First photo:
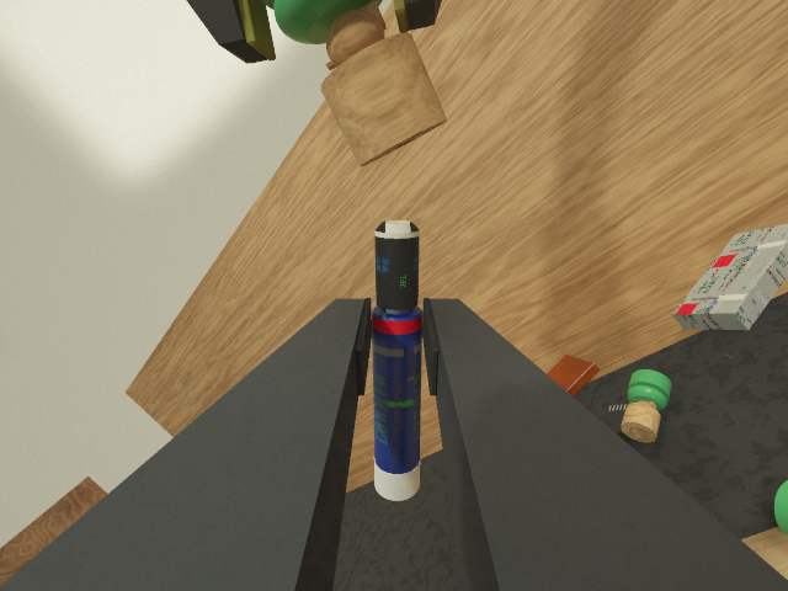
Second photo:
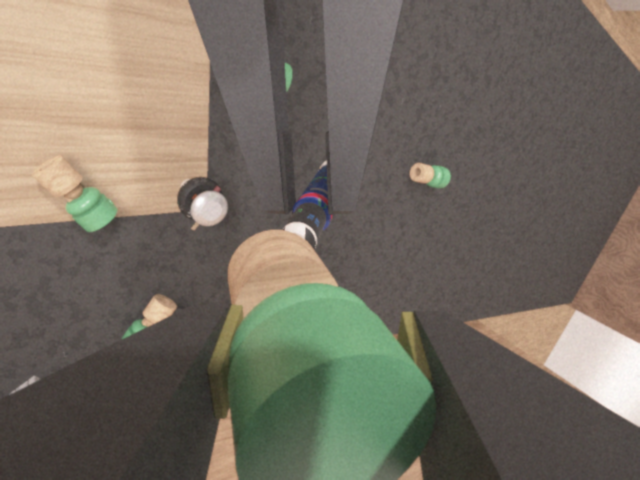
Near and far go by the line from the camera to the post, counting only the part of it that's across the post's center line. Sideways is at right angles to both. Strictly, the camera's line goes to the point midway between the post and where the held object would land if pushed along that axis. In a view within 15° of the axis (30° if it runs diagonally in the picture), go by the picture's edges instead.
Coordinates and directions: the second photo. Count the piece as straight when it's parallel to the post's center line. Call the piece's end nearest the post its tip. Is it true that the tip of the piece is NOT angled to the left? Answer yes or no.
no
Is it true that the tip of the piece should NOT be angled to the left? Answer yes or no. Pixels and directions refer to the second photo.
yes
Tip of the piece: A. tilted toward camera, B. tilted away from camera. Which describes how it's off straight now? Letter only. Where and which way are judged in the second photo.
B
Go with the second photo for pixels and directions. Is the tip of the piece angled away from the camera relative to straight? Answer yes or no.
yes
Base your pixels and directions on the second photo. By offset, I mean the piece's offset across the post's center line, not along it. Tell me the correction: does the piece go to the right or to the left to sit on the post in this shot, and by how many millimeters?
To the right, 1.6 millimeters
